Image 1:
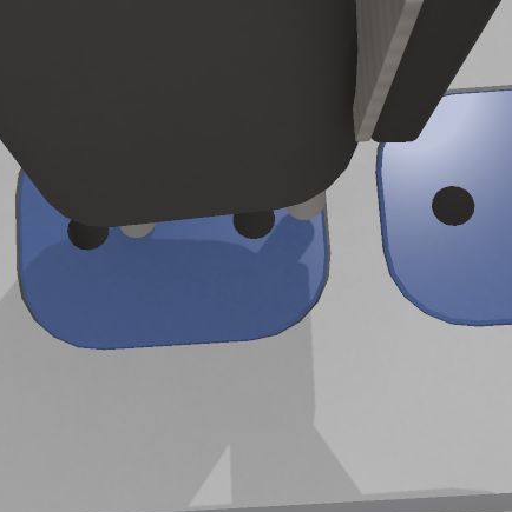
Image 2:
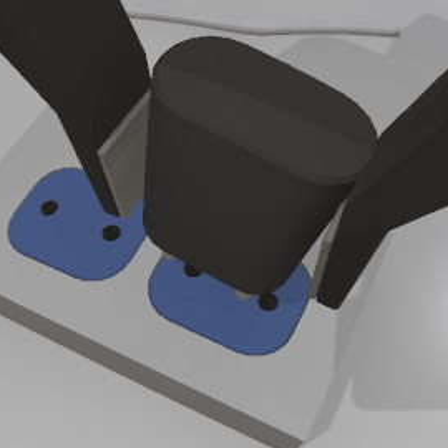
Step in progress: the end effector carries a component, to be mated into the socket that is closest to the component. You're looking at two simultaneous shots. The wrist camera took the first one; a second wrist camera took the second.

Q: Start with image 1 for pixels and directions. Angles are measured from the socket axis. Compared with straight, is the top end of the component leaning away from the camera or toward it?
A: Away
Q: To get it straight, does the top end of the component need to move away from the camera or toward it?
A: Toward
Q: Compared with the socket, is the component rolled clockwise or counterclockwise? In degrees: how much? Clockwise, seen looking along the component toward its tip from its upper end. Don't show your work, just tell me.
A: clockwise, 1 degree
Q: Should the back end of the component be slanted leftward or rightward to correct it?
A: It should be slanted rightward.
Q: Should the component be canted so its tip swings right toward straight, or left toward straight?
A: Left
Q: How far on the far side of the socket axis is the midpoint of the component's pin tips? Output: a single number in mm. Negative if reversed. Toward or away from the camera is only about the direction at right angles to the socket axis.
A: +0.2
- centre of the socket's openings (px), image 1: (170, 224)
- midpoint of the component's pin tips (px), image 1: (220, 212)
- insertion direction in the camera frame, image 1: [0.05, 0.19, 0.98]
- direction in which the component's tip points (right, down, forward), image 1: [0.19, 0.21, 0.96]
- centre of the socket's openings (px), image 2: (230, 284)
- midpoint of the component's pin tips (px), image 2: (207, 272)
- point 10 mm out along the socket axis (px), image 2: (232, 263)
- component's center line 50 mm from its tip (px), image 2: (253, 140)
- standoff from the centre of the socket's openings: 1.8 mm
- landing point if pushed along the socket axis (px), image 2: (207, 275)
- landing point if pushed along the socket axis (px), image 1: (220, 218)
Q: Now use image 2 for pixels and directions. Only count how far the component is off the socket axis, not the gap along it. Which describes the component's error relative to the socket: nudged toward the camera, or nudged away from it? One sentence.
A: It's nudged away from the camera.
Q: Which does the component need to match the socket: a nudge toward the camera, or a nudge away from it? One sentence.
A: It needs a nudge toward the camera.
